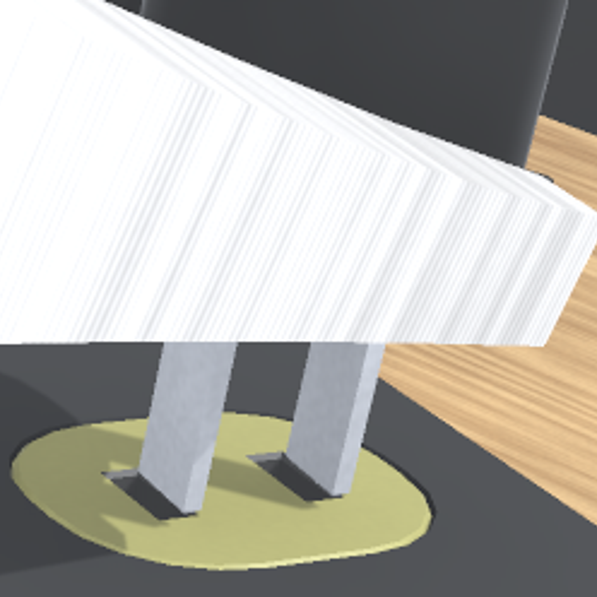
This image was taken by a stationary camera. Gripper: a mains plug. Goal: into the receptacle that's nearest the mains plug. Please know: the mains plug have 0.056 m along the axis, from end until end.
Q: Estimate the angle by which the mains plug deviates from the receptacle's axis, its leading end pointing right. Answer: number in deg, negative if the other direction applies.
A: -2
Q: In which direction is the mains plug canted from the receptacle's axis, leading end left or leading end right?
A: Left
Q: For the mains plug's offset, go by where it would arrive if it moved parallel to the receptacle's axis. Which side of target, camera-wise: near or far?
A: Near.
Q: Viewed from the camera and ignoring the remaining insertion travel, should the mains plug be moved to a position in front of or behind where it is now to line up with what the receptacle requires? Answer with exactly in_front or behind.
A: behind
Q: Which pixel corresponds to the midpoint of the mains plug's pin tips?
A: (243, 486)
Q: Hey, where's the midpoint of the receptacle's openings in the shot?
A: (222, 484)
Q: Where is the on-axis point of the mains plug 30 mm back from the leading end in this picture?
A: (331, 91)
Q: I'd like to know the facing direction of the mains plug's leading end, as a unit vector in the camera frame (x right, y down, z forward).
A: [-0.13, 0.85, 0.51]
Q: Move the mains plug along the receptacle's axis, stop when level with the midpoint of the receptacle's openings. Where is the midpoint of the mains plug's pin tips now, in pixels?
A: (239, 505)
